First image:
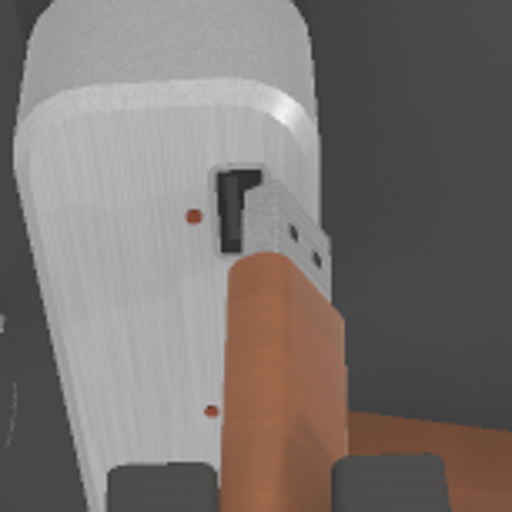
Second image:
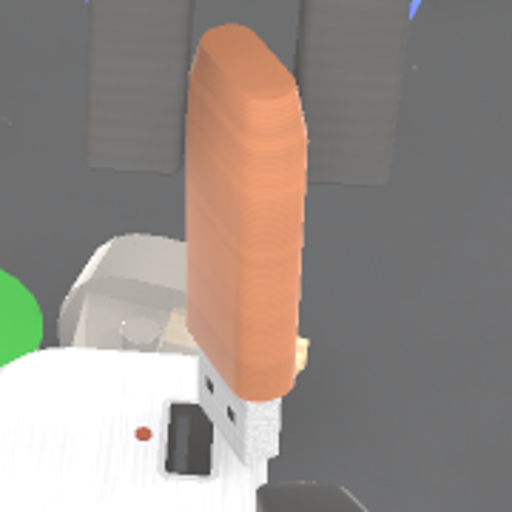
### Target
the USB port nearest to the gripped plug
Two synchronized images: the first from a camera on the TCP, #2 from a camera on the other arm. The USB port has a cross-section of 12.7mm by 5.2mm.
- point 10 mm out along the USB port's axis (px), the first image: (242, 272)
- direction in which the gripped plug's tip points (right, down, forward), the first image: [0.05, -0.82, 0.57]
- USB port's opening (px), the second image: (190, 438)
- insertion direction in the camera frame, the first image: [0.01, -0.75, 0.66]
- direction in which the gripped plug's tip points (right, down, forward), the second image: [0.06, 0.70, 0.71]
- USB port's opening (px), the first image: (241, 213)
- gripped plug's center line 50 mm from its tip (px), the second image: (247, 81)
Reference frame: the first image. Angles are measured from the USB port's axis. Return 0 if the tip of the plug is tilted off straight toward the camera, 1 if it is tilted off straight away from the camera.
0
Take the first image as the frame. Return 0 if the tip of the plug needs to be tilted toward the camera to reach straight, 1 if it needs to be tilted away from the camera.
1
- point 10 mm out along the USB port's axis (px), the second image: (195, 371)
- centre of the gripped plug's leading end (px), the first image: (287, 215)
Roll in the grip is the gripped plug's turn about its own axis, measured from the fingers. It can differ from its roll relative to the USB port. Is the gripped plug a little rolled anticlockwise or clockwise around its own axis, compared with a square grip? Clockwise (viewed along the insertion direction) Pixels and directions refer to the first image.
anticlockwise
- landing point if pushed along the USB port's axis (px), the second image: (236, 438)
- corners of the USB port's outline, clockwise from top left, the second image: (170, 401), (214, 404), (210, 477), (164, 473)
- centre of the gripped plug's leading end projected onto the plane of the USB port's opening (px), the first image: (287, 206)
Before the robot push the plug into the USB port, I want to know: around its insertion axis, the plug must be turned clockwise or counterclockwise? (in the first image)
Clockwise
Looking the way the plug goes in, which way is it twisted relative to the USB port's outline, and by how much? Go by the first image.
Counterclockwise, 30°
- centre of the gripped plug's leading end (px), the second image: (237, 428)
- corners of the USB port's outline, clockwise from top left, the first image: (214, 170), (262, 168), (265, 252), (221, 255)
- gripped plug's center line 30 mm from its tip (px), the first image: (286, 434)
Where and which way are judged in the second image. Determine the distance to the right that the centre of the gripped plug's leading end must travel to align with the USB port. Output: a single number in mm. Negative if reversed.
-5.3
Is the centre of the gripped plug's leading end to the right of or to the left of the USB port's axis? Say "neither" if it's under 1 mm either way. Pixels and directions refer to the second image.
right
